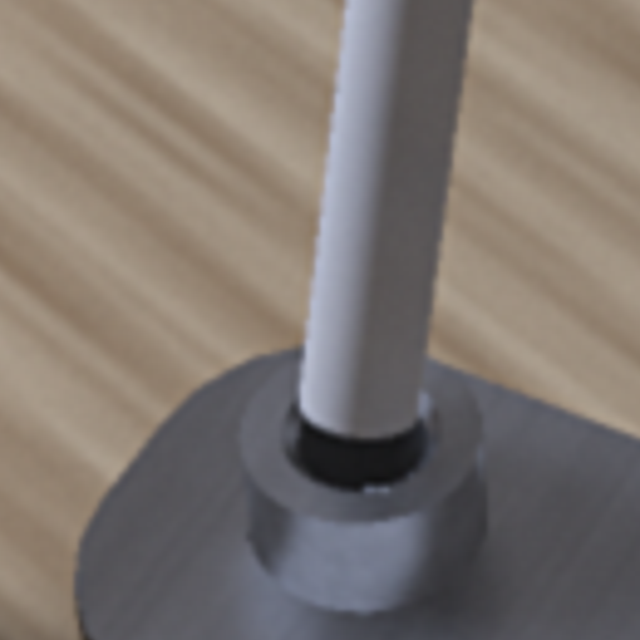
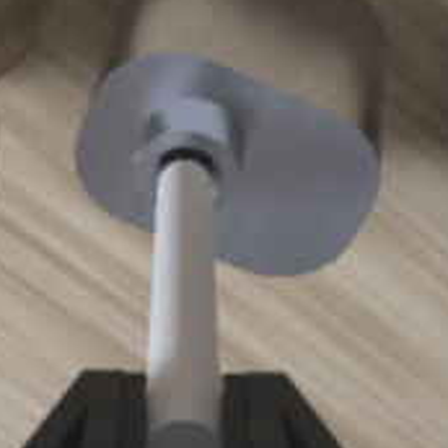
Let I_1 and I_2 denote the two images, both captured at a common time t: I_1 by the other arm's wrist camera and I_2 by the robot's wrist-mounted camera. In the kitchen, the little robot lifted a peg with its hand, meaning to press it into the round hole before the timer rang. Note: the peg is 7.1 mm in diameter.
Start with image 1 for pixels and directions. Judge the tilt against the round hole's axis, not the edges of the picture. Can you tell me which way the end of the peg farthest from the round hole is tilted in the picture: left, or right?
Right

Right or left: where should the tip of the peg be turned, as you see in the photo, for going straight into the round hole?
right

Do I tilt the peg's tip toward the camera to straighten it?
No.

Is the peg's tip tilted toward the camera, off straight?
Yes.

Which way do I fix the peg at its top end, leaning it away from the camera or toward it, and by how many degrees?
Toward the camera, 16°
